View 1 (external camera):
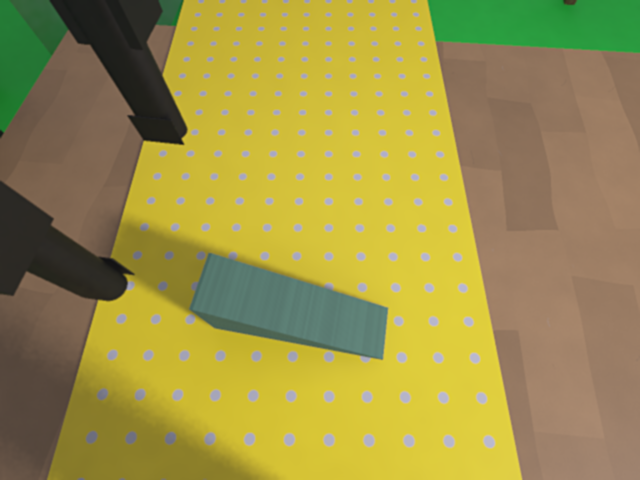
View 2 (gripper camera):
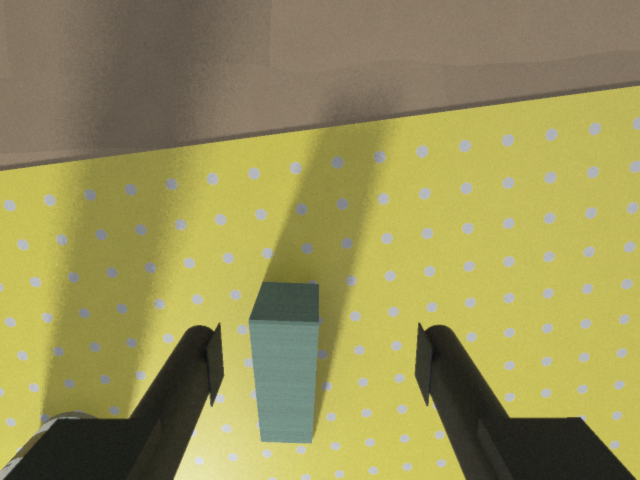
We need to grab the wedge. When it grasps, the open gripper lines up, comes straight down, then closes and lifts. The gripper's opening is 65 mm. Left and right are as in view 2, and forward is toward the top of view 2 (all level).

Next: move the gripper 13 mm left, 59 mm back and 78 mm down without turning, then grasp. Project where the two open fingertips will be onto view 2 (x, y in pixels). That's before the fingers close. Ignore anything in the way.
(237, 370) and (353, 370)

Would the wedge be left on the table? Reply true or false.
false

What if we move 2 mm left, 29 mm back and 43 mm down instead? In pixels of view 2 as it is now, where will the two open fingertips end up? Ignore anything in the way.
(243, 357) and (385, 357)

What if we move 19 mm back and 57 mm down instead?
(252, 322) and (387, 322)
